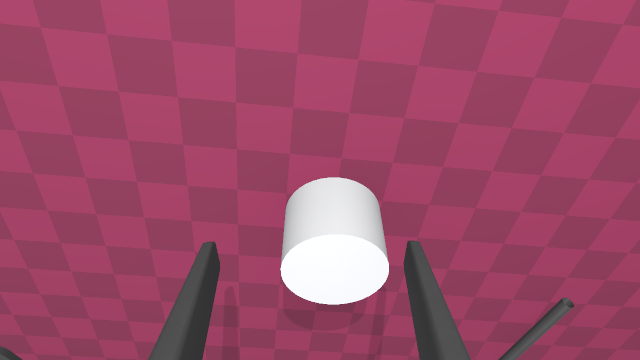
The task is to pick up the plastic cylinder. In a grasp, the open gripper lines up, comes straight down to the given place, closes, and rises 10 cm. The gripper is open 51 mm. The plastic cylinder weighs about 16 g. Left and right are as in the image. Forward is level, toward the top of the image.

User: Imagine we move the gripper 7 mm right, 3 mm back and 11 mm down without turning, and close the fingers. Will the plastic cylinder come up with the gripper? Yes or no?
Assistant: Yes

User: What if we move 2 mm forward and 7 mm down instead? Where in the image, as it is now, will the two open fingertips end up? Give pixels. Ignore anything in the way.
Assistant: [221, 231] and [402, 230]
